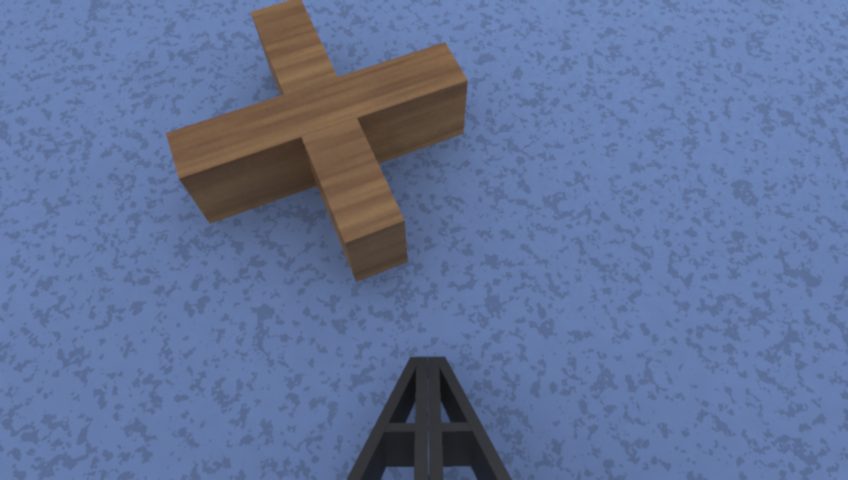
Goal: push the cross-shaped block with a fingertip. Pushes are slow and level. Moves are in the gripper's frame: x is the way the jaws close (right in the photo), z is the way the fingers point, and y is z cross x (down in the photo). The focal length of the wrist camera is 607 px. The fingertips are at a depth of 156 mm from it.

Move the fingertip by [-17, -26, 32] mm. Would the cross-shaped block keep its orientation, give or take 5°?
Yes.
